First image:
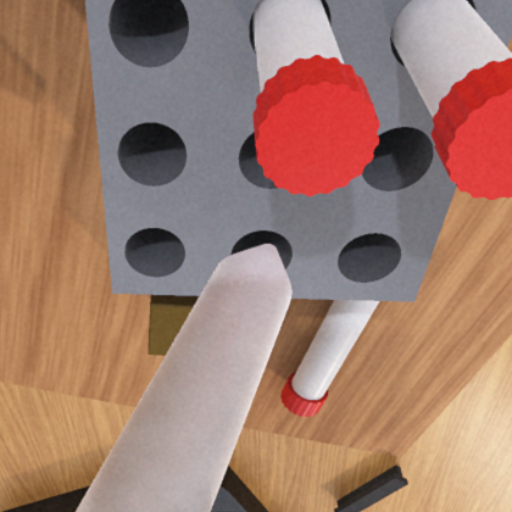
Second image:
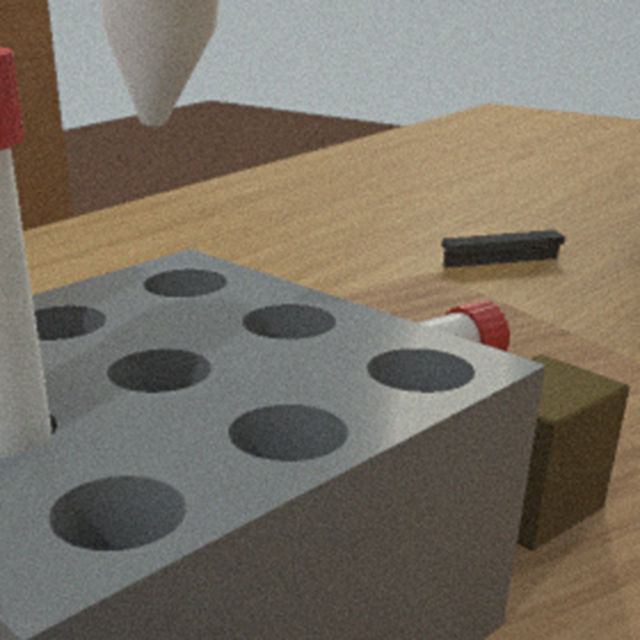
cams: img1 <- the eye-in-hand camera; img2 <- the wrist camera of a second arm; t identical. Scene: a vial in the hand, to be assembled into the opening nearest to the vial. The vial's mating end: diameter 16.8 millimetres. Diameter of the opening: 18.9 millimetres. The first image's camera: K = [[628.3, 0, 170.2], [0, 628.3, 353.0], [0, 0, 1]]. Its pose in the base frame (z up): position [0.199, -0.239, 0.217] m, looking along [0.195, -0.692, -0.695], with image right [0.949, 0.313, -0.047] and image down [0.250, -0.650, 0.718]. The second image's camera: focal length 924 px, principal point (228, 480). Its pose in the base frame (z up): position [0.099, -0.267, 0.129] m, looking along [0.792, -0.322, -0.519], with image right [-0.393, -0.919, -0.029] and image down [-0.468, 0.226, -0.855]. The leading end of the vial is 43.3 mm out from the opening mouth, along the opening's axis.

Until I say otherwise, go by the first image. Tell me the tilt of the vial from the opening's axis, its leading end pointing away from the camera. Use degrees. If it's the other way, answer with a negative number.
9
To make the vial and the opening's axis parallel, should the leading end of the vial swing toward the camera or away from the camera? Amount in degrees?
9 degrees toward
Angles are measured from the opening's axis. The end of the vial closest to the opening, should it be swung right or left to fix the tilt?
It should be swung left.
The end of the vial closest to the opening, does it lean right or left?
It leans right.
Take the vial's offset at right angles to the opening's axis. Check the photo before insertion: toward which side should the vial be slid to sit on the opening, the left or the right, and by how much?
The right, 3.9 mm
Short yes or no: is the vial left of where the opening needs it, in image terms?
Yes
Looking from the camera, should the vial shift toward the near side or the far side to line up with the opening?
Far side
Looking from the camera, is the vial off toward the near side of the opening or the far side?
Near side
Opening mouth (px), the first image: (273, 157)
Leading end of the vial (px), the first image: (268, 252)
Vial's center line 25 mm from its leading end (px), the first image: (238, 315)
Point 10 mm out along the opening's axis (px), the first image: (276, 177)
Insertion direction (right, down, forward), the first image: [0.05, -0.72, 0.69]
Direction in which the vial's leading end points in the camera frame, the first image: [0.35, -0.61, 0.71]
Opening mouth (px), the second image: (159, 369)
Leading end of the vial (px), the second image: (153, 119)
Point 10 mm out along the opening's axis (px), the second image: (155, 317)
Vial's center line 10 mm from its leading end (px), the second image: (156, 53)
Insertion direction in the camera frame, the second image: [0.03, 0.85, 0.52]
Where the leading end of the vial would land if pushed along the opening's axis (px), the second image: (170, 377)
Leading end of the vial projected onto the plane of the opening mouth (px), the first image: (258, 155)
